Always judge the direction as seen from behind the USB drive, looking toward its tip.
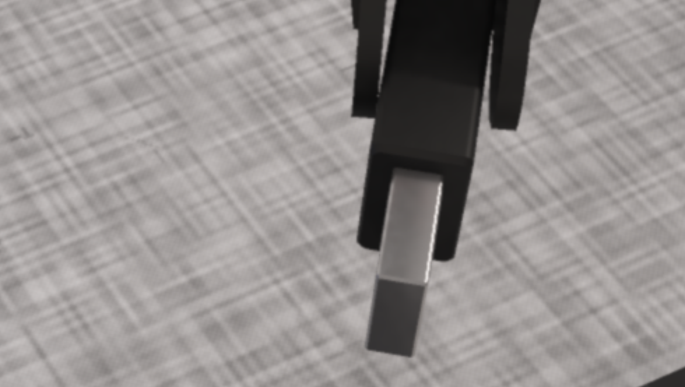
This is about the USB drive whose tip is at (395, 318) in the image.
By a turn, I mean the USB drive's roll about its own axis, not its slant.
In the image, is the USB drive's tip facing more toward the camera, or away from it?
toward
